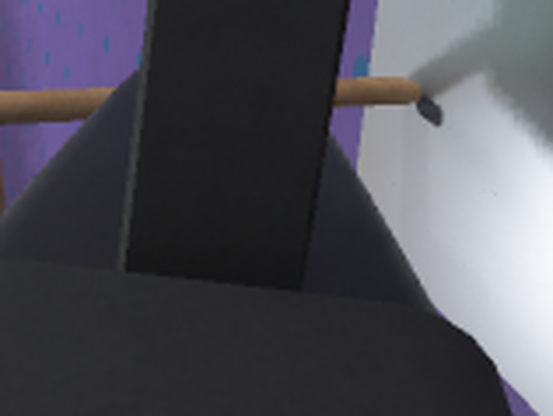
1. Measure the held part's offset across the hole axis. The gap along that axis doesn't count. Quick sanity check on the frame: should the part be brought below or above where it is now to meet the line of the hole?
Below

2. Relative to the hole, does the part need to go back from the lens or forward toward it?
Forward toward the lens, 3.7 mm.
